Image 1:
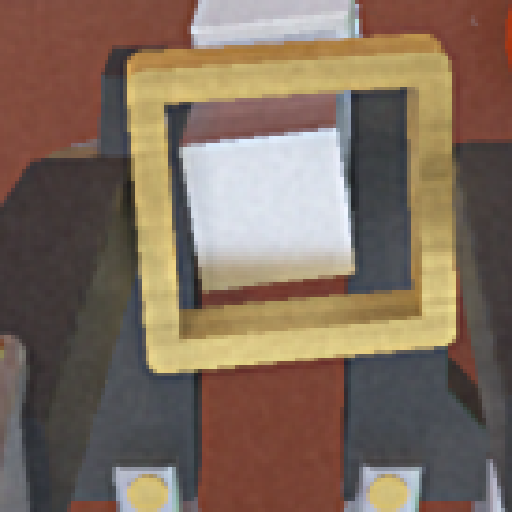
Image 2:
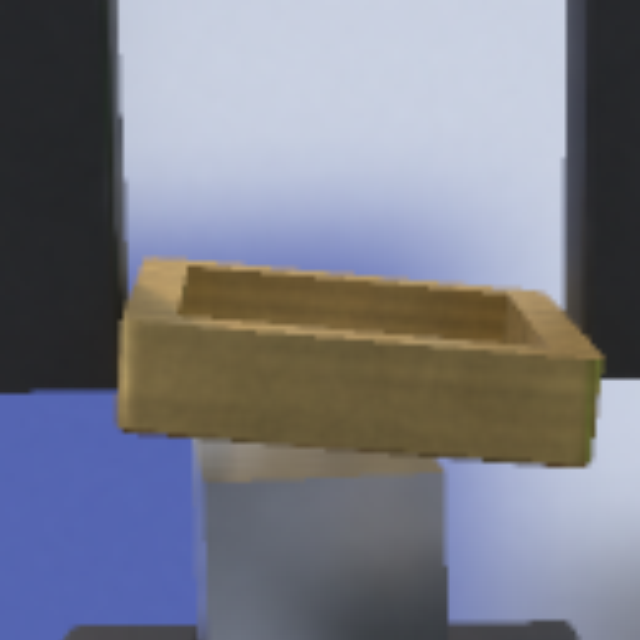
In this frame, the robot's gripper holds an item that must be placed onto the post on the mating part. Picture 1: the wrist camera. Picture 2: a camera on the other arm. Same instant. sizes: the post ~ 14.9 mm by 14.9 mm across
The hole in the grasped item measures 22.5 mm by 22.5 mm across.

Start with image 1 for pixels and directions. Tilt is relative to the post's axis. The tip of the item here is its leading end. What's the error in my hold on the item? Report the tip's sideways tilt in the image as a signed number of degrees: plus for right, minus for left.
-6°
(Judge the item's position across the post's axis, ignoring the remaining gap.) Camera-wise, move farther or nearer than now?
Farther
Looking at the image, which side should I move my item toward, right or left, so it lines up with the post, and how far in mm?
Left, 2.0 mm
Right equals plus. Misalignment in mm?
2.0 mm
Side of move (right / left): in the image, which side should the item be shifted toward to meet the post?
Left
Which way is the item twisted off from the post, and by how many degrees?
Clockwise, 5°
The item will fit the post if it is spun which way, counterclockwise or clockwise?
counterclockwise
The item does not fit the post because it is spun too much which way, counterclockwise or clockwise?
clockwise
